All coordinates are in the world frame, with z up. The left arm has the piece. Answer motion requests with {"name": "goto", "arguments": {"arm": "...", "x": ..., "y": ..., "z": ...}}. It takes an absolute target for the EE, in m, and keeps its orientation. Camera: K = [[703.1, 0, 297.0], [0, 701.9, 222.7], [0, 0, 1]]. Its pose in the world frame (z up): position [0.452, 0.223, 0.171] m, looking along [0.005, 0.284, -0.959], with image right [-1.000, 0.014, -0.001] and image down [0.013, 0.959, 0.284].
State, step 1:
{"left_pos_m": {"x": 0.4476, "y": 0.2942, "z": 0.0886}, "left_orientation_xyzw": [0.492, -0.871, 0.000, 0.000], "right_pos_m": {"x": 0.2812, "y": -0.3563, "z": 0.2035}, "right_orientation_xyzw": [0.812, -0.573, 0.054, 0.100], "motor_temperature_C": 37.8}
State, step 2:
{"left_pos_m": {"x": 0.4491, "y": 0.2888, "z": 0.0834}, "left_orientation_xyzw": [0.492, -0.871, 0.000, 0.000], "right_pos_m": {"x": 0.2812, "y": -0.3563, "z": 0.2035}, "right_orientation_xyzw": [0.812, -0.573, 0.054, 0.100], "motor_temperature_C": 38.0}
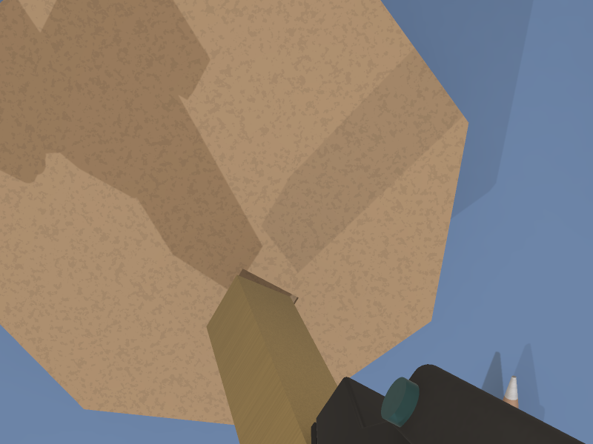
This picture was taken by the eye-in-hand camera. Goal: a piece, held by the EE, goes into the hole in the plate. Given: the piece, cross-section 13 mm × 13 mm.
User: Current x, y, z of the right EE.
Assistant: {"x": 0.2812, "y": -0.3563, "z": 0.2035}
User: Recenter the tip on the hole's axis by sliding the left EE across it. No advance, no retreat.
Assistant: {"name": "goto", "arguments": {"arm": "left", "x": 0.4485, "y": 0.2936, "z": 0.0834}}
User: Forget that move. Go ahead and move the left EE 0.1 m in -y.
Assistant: {"name": "goto", "arguments": {"arm": "left", "x": 0.4491, "y": 0.1888, "z": 0.0834}}
